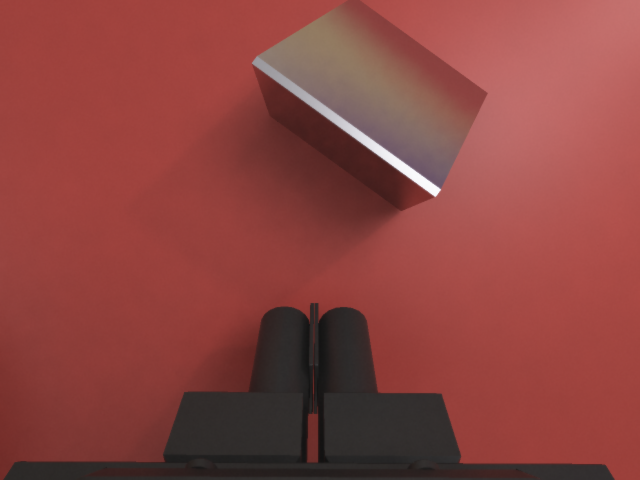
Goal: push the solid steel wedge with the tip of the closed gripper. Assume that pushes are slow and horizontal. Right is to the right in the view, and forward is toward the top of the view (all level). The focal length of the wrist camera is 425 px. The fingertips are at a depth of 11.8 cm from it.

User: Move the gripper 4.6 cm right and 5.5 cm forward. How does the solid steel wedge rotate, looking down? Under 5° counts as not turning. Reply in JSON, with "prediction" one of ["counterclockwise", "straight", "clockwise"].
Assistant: {"prediction": "counterclockwise"}

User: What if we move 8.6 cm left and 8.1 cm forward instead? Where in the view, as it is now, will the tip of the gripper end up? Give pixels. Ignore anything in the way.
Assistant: (4, 35)

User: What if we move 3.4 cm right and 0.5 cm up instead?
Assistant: (441, 329)

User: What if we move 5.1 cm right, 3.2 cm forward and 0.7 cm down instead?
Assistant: (485, 212)
